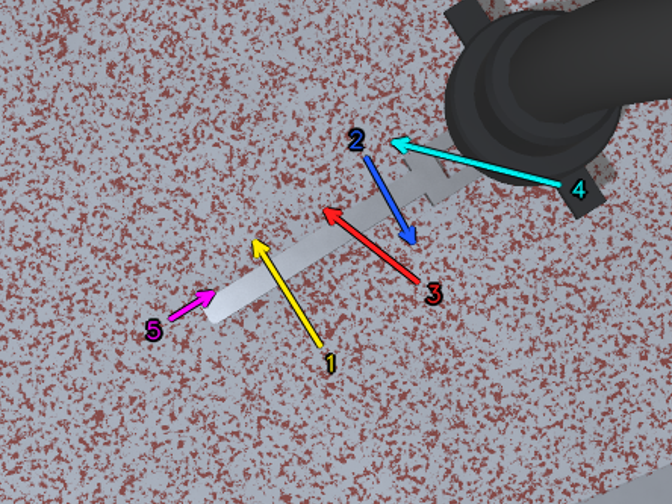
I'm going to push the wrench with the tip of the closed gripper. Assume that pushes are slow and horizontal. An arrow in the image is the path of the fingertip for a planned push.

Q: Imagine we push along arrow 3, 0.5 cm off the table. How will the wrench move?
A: It slides along with almost no turn.
